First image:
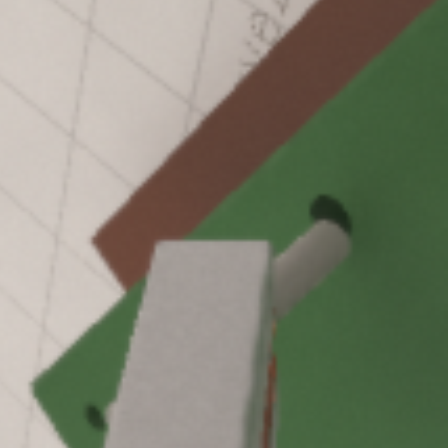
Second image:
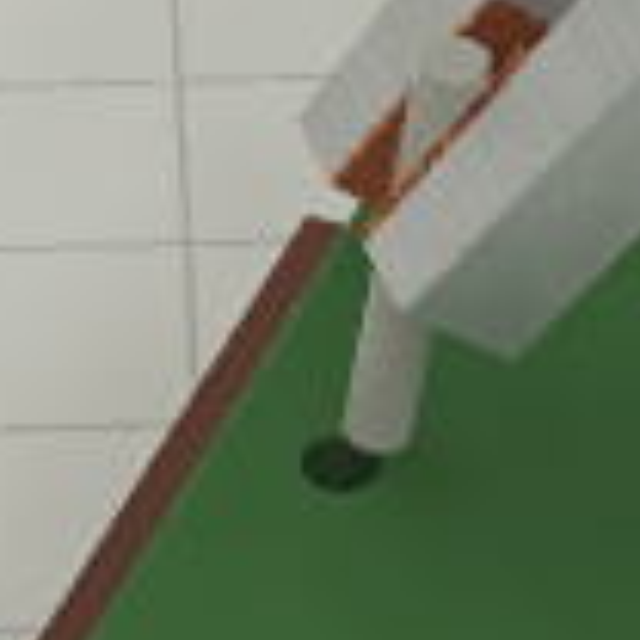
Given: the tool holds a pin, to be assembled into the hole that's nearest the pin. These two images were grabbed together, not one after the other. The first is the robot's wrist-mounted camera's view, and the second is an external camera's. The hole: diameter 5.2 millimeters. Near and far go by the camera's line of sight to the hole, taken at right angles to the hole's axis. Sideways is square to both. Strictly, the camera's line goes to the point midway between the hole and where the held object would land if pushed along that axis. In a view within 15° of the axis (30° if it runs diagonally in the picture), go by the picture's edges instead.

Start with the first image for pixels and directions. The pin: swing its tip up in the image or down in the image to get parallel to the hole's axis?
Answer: Down
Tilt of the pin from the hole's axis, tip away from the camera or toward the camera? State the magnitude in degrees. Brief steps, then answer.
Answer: Tip at [333, 239]
10 mm back along its center line: [271, 294]
If it were straight, that would be at [261, 285]
The difference has a component of 3.4 px toward the camera
At about 6.67 px/mm, that's 3.4 / 6.67 = 0.5 mm
Its tail end leans asin(0.5 / 10) = 3° that way, so its tip points away from the camera
=> Away, 3°
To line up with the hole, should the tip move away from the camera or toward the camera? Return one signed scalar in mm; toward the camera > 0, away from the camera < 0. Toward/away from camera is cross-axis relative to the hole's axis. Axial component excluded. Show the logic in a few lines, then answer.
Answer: The first image: tip at [333, 239], hole at [330, 219]
The second image: tip at [375, 432], hole at [341, 463]
Let g be the gap along the axis, d the offset away from the first image's camera, and s the offset downward in the first image
s ≈ 1.7 mm
In the first image it looks 0.8 mm out along the axis: 0.77 g + 0.64 d = 0.8
In the second image it looks 2.0 mm out along the axis: 0.73 g - 0.62 d - 0.28 s = 2.0
Solving: g = 2.2 mm, d = -1.4 mm
=> -1.4
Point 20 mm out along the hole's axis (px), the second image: [348, 220]
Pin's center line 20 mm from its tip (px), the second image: [427, 189]
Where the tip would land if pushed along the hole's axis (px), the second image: [374, 458]
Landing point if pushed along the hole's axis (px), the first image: [347, 229]
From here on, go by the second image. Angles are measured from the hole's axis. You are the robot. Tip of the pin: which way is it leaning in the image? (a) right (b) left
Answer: b
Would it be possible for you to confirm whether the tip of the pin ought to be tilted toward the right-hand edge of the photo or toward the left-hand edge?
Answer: It ought to be tilted toward the right-hand edge.
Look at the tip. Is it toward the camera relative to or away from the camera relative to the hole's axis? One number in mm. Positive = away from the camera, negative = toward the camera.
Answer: 0.6
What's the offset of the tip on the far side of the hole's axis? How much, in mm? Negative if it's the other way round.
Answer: 0.6
